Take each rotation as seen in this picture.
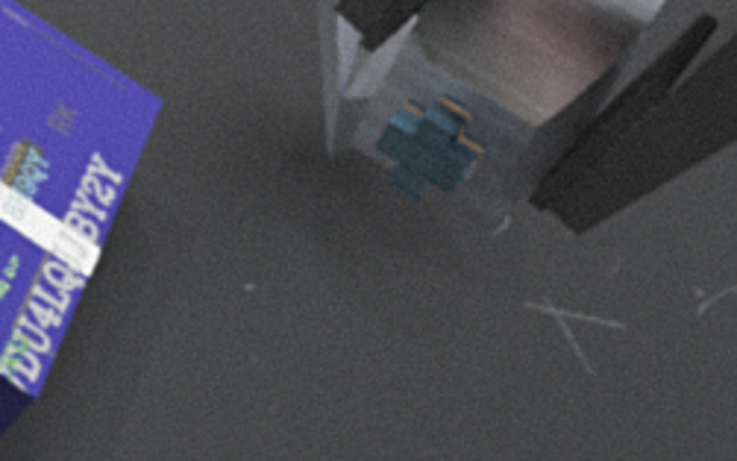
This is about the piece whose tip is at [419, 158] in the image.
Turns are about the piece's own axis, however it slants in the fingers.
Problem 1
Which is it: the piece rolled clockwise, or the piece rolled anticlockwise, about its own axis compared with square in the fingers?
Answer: anticlockwise

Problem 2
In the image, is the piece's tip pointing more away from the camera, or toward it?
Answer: toward

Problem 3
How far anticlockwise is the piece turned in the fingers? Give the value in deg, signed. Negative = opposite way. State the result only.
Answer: 13
